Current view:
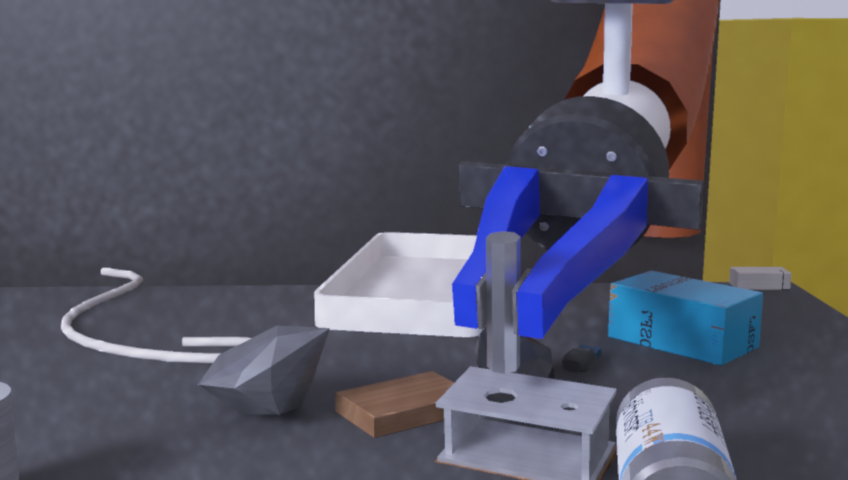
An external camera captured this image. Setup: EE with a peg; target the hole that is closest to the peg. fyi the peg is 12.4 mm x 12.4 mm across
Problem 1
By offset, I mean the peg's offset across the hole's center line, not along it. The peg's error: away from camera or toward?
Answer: Away from the camera.

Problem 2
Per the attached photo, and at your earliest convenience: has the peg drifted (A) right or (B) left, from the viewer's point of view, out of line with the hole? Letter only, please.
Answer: A

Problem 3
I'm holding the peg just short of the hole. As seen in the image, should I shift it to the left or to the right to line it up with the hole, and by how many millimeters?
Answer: To the left, 1 mm

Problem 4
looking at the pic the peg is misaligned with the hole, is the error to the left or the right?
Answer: to the right

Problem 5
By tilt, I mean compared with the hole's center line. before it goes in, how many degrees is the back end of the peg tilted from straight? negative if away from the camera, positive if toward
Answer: +5°

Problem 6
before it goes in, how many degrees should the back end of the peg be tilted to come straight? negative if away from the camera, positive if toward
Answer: -5°
